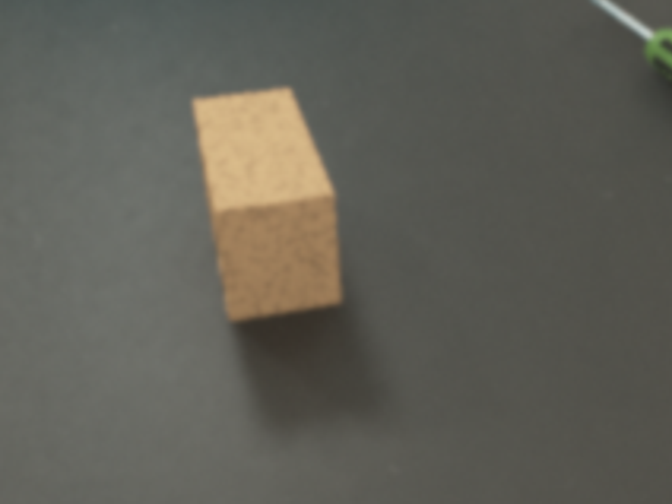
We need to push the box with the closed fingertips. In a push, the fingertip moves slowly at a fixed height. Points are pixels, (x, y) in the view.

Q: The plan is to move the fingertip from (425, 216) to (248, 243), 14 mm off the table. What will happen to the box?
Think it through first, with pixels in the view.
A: In the view, it goes mostly left.
The center of mass is at (262, 194).
The push's line passes below the center of mass.
Pushing left, below the center of mass, turns it clockwise.
Answer: It slides, and turns clockwise by about 50° (seen from above).
